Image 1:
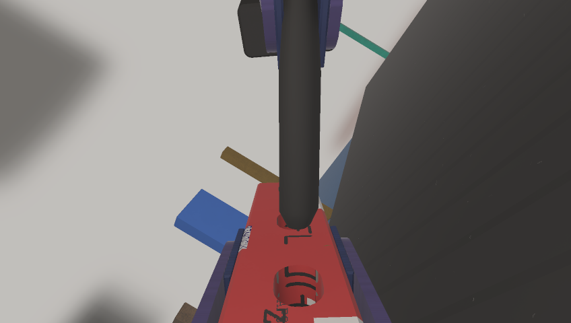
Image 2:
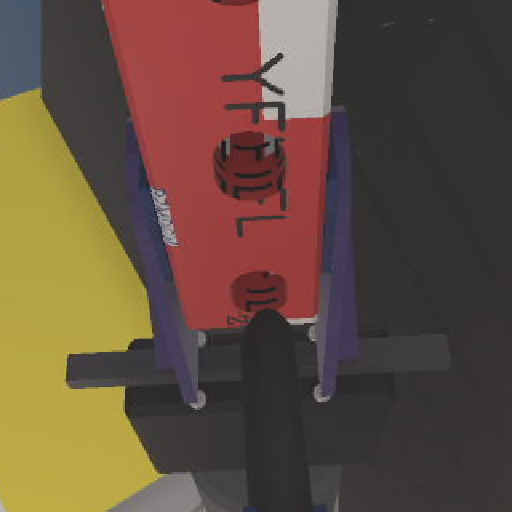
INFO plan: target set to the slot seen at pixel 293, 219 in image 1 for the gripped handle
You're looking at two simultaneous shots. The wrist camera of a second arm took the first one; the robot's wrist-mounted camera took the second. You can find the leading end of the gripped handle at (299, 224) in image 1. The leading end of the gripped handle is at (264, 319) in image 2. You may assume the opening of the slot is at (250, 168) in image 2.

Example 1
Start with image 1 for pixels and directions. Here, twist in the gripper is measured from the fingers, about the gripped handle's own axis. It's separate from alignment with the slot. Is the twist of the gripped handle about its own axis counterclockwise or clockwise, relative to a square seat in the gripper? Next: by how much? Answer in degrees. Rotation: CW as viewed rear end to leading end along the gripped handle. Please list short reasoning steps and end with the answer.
Across its leading end, its midline runs from (290, 222) to (308, 226)
Square in the fingers, that would run from (289, 224) to (308, 224)
So it's rolled about 29° clockwise
=> 29 degrees clockwise
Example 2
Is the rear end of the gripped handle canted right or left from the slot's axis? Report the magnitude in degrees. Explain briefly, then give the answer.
Leading end at (299, 224)
30 mm back along its center line: (300, 100)
If it were straight, that would be at (296, 100)
The difference has a component of 3.6 px right
At about 4.41 px/mm, that's 3.6 / 4.41 = 0.8 mm
Its rear end leans asin(0.8 / 30) = 2° that way, so its leading end points left
=> 2 degrees right
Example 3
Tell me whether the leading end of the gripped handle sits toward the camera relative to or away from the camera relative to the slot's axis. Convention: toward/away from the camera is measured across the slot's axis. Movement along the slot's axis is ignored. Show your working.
Image 1: leading end at (299, 224), slot at (293, 219)
Image 2: leading end at (264, 319), slot at (250, 168)
Let g be the gap along the axis, d the offset away from image 1's camera, and s the offset to the right in image 1
s ≈ 1.7 mm
In image 1 it looks -1.1 mm out along the axis: 0.91 g + 0.42 d = -1.1
In image 2 it looks 26.5 mm out along the axis: 0.71 g - 0.7 d = 26.5
Solving: g = 11.1 mm, d = -26.6 mm
=> Toward
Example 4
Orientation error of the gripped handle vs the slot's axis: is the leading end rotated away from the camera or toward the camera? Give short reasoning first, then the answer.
If it were straight, the gripped handle would be seen about 64° from end-on
It's seen about 69° from end-on
Its rear end leans 69 - 64 = 5° away from the camera, so its leading end points toward the camera
=> Toward
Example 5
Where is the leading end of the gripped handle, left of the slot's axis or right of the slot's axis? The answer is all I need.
Right
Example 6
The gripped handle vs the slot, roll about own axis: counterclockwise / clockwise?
Clockwise
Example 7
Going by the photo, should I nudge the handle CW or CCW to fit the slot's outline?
Nudge it 29° CCW.
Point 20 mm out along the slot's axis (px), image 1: (291, 164)
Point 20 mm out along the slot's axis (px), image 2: (254, 273)
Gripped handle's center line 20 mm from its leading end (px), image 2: (272, 416)
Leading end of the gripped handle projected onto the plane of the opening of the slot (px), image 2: (262, 270)
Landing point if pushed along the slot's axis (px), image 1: (299, 264)
